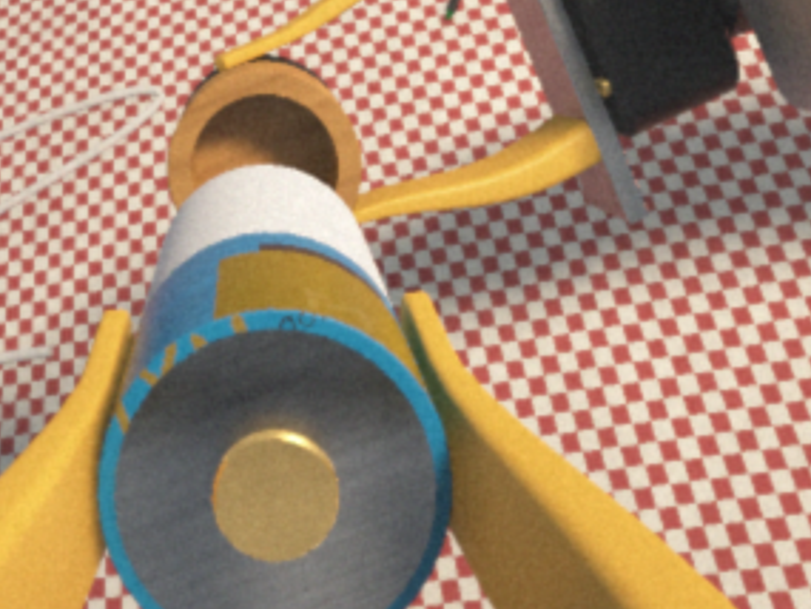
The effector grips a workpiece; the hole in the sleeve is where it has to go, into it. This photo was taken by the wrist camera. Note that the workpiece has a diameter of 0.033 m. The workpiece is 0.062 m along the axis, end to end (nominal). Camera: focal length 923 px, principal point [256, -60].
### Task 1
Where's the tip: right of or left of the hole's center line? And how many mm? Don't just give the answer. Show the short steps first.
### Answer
Tip at [263, 269], hole at [264, 168]
Gap along the axis ≈ 63.4 mm
Pushed straight in, it lands at [258, 175]
Its miss has a component of 6.0 px left
Scale that way ≈ 4.41 px/mm
Offset = 6.0 / 4.41 = 1.4 mm
Answer: Left, 1.4 mm

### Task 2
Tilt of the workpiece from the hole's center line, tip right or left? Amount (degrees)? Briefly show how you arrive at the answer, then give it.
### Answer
Tip at [263, 269]
50 mm back along its center line: [272, 430]
If it were straight, that would be at [272, 430]
The difference has a component of 0.0 px left
At about 9.61 px/mm, that's 0.0 / 9.61 = 0.0 mm
Its rear end leans asin(0.0 / 50) = 0° that way
Answer: 0°

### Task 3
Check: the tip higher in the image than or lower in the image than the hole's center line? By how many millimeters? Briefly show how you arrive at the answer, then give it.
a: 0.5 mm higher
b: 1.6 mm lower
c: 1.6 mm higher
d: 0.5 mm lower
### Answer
Tip at [263, 269], hole at [264, 168]
Gap along the axis ≈ 63.4 mm
Pushed straight in, it lands at [258, 175]
Its miss has a component of 7.2 px down in the image
Scale that way ≈ 4.43 px/mm
Offset = 7.2 / 4.43 = 1.6 mm
Answer: b

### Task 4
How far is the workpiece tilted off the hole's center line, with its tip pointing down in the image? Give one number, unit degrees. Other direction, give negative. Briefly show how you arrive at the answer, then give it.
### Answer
Tip at [263, 269]
50 mm back along its center line: [272, 430]
If it were straight, that would be at [272, 430]
The difference has a component of 0.0 px down in the image
At about 9.72 px/mm, that's 0.0 / 9.72 = 0.0 mm
Its rear end leans asin(0.0 / 50) = 0° that way
Answer: 0
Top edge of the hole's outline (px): [264, 93]
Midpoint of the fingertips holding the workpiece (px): [268, 352]
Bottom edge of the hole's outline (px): [264, 243]
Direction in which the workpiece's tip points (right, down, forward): [-0.01, 0.02, 1.00]
